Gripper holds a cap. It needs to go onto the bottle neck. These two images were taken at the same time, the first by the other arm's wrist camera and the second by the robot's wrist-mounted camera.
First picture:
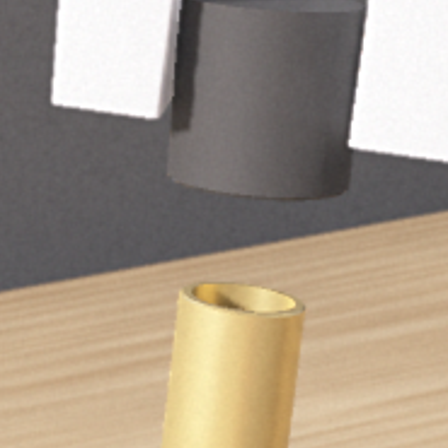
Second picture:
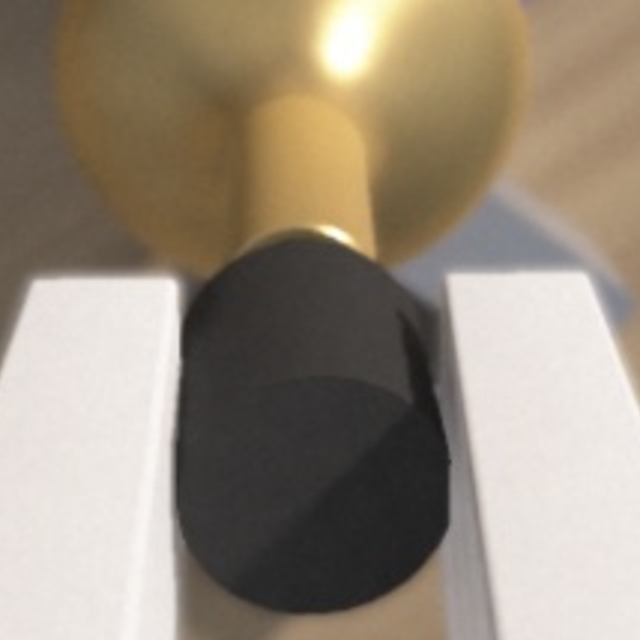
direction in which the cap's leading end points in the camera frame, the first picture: [-0.06, 0.99, 0.14]
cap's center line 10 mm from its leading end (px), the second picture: (311, 448)
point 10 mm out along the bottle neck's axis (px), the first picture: (258, 175)
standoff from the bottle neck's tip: 9.9 mm
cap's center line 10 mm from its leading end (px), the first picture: (267, 55)
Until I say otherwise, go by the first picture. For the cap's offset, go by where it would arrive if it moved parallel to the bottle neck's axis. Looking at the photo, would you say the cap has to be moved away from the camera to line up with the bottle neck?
Yes
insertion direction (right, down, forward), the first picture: [-0.11, 0.98, 0.14]
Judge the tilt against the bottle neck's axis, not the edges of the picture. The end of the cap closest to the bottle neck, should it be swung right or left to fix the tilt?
It should be swung left.
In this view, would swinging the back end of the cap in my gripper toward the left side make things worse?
Yes
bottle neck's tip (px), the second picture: (300, 297)
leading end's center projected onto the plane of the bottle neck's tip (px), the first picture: (243, 304)
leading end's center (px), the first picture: (258, 182)
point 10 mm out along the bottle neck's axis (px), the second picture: (302, 385)
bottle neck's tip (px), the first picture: (243, 297)
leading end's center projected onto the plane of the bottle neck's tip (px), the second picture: (297, 263)
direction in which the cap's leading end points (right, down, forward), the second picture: [-0.08, -0.30, 0.95]
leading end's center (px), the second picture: (299, 348)
